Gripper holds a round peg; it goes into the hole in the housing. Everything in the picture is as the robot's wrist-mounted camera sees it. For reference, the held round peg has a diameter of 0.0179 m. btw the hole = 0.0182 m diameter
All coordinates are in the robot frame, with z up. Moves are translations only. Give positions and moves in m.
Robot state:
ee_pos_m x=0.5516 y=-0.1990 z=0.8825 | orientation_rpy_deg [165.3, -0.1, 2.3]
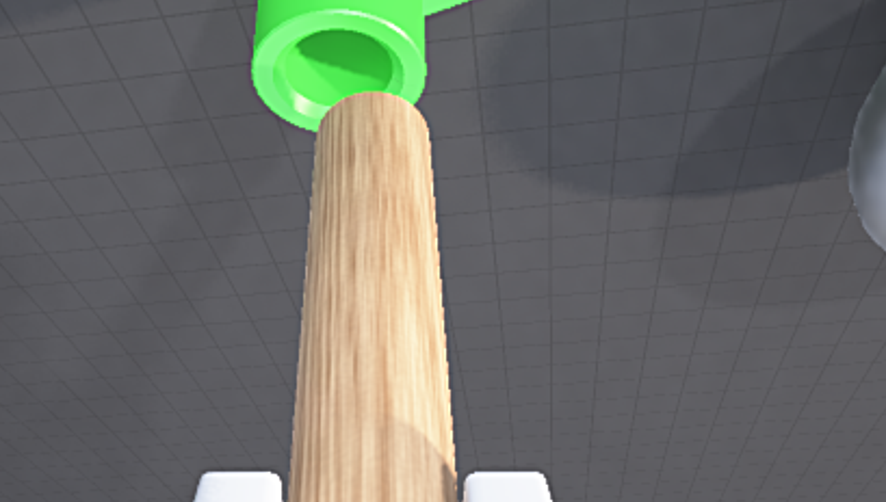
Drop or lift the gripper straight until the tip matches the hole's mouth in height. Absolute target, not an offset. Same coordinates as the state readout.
x=0.5516 y=-0.1990 z=0.8693
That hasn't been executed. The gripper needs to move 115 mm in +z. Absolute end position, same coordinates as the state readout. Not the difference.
x=0.5516 y=-0.1990 z=0.9975
